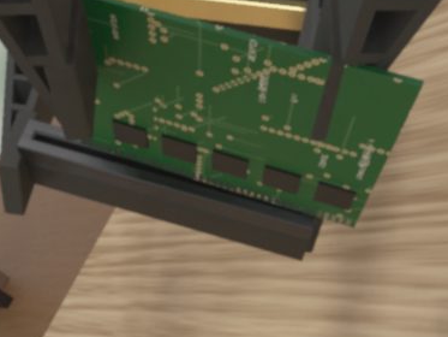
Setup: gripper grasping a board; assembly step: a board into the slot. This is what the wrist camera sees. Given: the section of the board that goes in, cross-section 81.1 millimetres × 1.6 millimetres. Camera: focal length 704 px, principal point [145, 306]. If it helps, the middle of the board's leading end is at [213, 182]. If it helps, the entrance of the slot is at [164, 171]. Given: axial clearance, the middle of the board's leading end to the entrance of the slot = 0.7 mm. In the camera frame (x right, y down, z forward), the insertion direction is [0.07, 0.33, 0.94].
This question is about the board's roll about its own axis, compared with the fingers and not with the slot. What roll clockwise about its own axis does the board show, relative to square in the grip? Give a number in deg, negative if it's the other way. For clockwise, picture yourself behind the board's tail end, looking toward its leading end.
19.0

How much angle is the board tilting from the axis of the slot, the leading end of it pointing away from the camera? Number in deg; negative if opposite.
0.3
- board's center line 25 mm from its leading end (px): [215, 132]
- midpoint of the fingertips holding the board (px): [201, 103]

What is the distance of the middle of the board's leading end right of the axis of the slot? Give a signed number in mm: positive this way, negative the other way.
13.8

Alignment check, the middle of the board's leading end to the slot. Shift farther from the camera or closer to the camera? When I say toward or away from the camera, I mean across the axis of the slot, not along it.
farther
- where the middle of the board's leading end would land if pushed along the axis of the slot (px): [213, 183]
